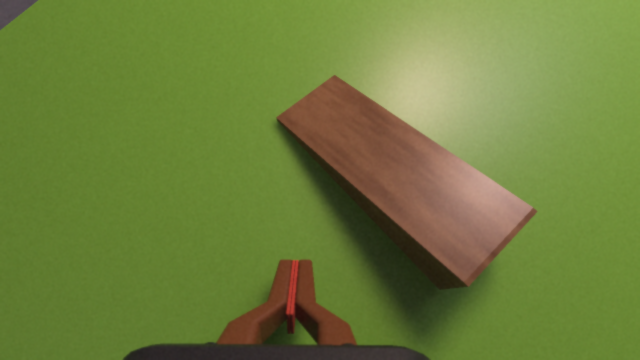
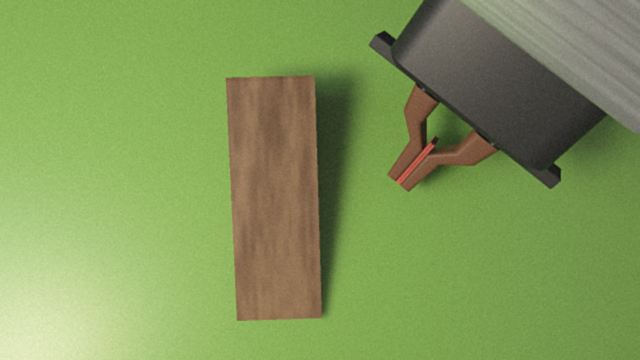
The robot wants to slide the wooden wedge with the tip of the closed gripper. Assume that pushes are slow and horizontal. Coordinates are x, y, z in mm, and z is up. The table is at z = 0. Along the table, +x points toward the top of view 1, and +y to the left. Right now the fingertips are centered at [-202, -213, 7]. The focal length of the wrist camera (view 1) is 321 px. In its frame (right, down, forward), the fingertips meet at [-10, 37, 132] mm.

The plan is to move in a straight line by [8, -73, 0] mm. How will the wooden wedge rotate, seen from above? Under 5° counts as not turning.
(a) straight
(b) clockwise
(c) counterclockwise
c

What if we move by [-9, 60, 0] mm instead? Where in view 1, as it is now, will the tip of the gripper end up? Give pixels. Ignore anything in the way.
[146, 292]

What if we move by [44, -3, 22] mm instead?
[301, 149]

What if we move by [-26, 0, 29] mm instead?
[286, 349]
